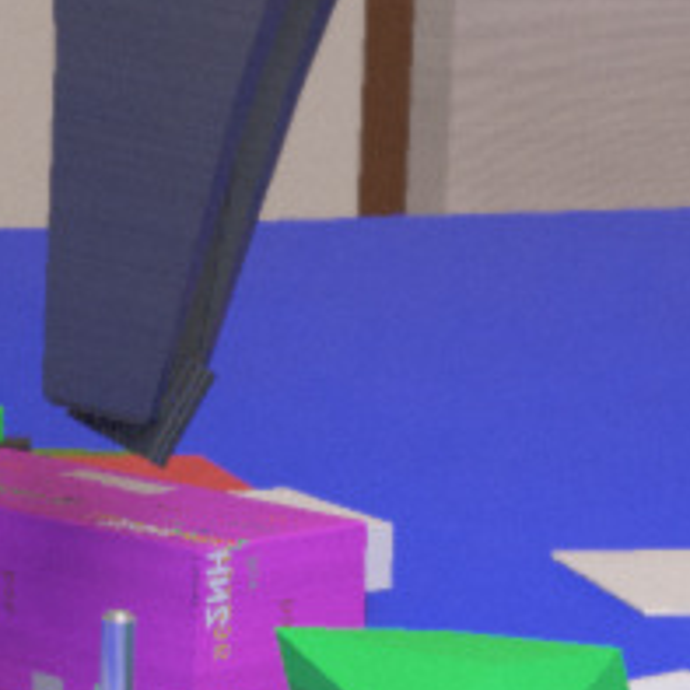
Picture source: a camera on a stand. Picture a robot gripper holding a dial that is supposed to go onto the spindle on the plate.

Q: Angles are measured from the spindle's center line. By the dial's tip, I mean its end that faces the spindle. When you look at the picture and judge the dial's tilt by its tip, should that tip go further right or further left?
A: The tip should go further right.
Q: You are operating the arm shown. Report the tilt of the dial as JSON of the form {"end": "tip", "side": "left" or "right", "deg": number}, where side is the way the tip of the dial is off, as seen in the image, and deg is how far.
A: {"end": "tip", "side": "left", "deg": 28}
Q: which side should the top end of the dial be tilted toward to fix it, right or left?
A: left
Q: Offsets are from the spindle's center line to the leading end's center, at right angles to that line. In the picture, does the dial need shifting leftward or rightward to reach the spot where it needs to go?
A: It needs shifting rightward.
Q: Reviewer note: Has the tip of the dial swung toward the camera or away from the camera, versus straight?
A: The tip has swung 8° toward the camera.
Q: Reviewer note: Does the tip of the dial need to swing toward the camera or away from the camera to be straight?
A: The tip needs to swing 8° away from the camera.
